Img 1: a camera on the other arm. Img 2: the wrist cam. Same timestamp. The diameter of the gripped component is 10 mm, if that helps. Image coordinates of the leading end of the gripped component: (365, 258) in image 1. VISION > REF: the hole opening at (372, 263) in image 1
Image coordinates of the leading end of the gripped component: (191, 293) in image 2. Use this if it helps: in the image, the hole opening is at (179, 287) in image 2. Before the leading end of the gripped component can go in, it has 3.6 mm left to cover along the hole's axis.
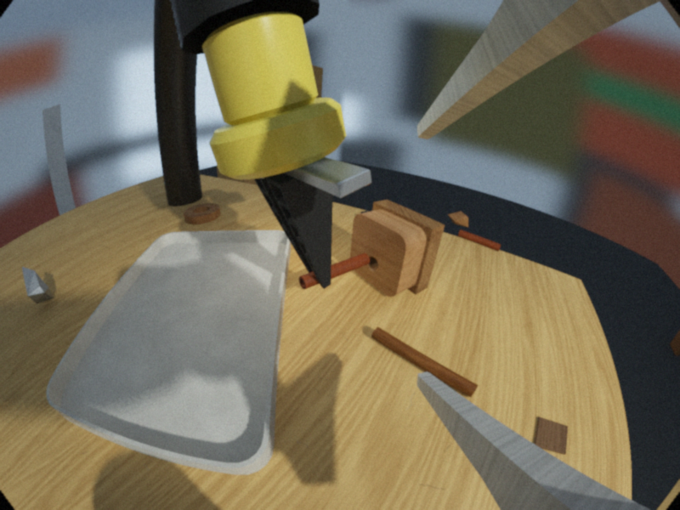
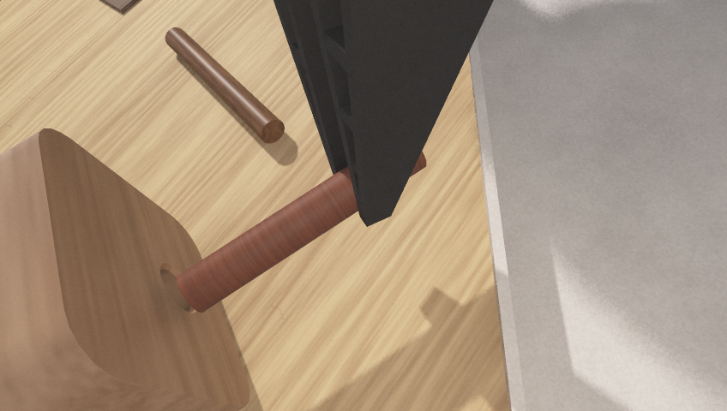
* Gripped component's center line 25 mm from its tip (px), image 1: (341, 268)
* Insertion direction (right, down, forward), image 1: [0.80, -0.26, 0.54]
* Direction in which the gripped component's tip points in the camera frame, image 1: [0.79, -0.27, 0.55]
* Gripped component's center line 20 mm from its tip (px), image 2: (267, 244)
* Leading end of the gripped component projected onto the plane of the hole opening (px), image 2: (177, 302)
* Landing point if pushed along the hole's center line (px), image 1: (368, 257)
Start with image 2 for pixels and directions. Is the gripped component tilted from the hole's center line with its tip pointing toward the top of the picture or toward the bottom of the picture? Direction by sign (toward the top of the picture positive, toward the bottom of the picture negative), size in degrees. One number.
-1
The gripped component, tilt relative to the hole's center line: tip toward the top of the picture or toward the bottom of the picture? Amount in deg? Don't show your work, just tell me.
1° down
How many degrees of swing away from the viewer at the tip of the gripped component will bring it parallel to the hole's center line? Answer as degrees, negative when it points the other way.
+1
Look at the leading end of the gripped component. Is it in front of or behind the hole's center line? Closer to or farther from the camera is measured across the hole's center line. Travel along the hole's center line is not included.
In front
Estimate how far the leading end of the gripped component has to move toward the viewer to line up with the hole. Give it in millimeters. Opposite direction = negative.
-5.8
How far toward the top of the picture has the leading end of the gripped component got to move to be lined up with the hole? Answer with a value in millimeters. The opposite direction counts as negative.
+2.6
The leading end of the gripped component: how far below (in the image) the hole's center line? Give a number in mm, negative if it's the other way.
+2.6
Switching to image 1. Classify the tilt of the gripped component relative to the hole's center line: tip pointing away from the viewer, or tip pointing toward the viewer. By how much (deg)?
1° away
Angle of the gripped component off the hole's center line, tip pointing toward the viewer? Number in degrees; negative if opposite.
-1
